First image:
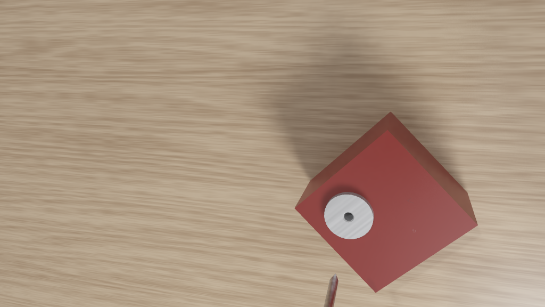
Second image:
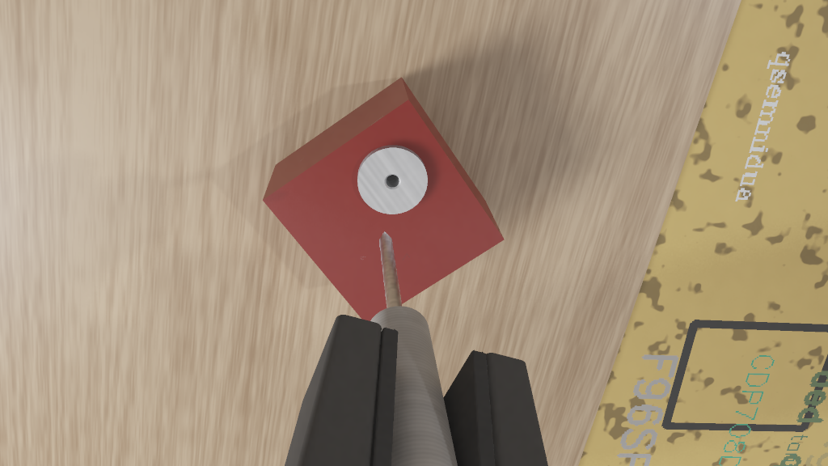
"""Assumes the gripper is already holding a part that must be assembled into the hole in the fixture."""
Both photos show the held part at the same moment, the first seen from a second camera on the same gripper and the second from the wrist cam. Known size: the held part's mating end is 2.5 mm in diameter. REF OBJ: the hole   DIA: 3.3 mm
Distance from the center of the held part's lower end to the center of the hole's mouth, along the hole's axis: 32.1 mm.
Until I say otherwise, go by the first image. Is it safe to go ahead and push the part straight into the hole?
No. Swing the part's back end 2° farther from the camera, pivoting on its tip. Move the part 0.9 mm left and 3.0 mm closer to the camera. Then slide it straight in.
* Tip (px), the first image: (335, 274)
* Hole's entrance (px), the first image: (348, 217)
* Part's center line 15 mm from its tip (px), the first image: (329, 304)
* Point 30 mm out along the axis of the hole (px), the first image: (335, 260)
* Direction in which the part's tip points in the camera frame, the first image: [0.24, -0.27, 0.93]
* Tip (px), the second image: (384, 232)
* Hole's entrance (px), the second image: (392, 181)
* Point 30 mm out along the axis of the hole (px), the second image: (399, 229)
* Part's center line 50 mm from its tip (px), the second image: (405, 392)
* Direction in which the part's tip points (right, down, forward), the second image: [-0.10, -0.43, 0.90]
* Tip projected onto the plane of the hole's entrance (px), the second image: (379, 180)
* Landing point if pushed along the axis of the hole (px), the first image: (348, 225)

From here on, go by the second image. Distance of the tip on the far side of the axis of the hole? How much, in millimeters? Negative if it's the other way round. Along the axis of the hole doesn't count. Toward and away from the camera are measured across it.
-0.6
